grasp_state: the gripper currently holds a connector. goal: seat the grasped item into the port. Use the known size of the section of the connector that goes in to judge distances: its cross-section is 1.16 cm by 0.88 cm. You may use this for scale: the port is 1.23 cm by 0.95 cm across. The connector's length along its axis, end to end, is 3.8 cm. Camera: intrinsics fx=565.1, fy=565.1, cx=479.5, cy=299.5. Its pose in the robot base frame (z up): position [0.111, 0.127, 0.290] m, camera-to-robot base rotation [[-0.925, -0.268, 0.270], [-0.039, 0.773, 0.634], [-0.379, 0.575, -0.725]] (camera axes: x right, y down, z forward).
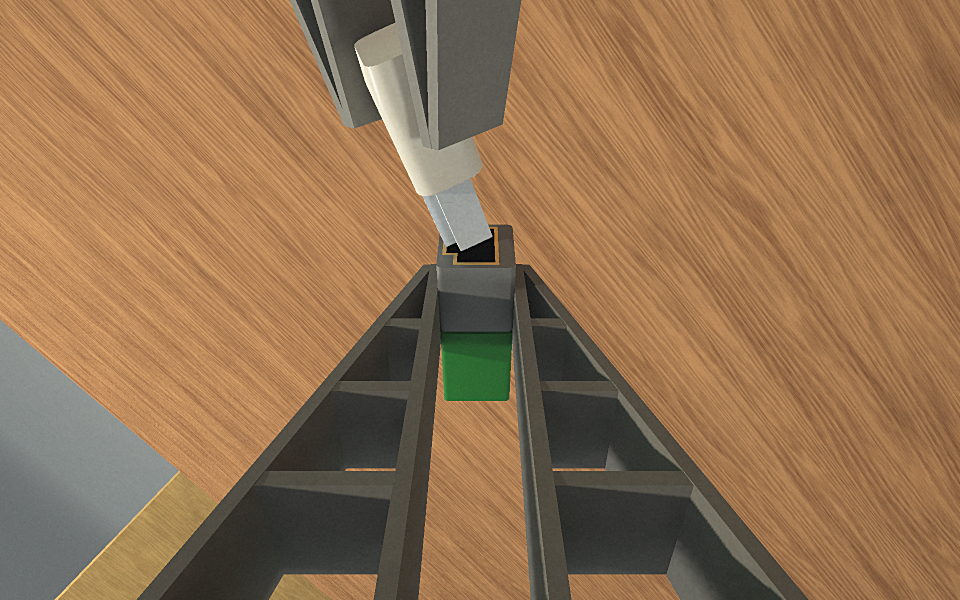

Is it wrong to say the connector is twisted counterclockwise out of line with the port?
No
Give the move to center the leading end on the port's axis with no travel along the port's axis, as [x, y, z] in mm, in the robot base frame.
[-1.7, -0.1, 0.2]
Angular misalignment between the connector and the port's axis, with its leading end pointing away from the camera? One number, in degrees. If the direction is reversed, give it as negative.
6
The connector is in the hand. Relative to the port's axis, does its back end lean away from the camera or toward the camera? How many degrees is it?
6 degrees toward
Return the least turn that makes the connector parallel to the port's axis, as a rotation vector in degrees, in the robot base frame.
[12, 1, -14]
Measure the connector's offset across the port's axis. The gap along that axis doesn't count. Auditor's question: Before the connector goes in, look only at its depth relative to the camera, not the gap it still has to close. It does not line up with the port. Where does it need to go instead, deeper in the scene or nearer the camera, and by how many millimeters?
Nearer the camera, 1 mm
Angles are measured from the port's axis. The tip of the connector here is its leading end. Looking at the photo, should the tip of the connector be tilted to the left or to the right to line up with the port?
To the left.
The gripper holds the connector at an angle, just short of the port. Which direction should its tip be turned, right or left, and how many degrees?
Left, 18 degrees
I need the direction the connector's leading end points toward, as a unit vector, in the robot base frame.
[-0.28, 0.94, -0.21]
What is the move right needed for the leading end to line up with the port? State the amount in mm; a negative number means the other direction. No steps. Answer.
1
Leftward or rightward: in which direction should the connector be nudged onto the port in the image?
Rightward
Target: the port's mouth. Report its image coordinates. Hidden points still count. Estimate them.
[476, 245]
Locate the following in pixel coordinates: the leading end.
[468, 229]
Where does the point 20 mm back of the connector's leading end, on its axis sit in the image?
[431, 140]
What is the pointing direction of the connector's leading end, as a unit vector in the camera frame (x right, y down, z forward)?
[0.30, 0.68, 0.67]
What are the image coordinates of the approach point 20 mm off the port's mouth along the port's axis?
[475, 149]
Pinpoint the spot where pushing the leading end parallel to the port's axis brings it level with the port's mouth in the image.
[468, 242]
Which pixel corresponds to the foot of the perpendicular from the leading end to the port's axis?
[476, 231]
